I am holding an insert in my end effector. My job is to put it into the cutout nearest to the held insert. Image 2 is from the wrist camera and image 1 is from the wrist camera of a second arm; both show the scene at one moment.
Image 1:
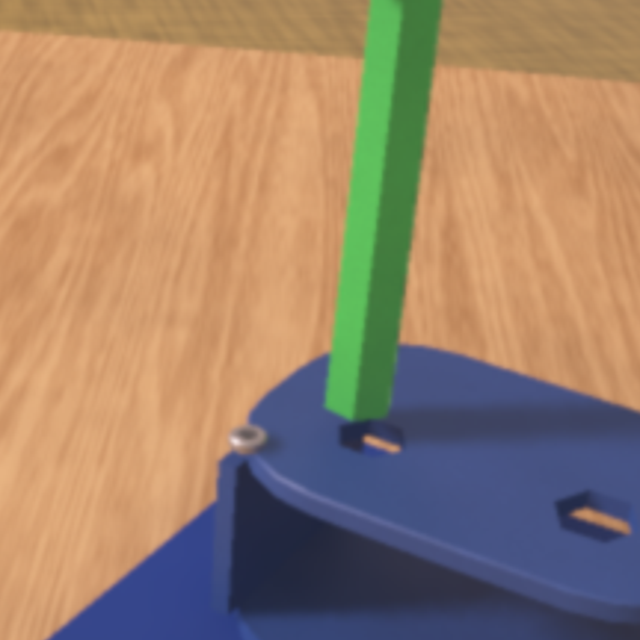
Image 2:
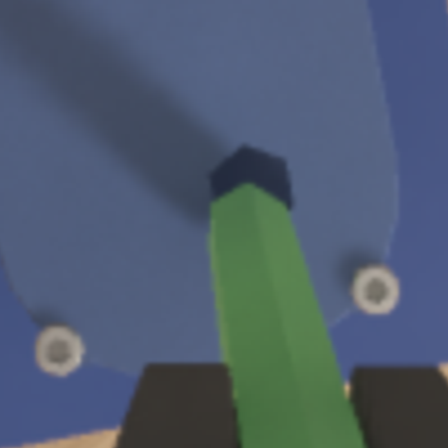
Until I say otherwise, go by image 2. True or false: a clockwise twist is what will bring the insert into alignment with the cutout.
False
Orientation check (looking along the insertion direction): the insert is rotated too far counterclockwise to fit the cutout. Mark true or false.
False
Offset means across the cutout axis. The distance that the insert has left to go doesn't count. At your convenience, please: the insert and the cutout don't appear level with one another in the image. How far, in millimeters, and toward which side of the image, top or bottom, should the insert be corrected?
Toward the top, 3.4 mm
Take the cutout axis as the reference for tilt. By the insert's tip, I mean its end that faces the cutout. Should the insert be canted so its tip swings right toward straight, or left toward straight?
Left
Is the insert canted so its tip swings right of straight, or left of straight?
Right
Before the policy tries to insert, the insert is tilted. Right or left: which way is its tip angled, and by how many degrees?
Right, 2.1 degrees
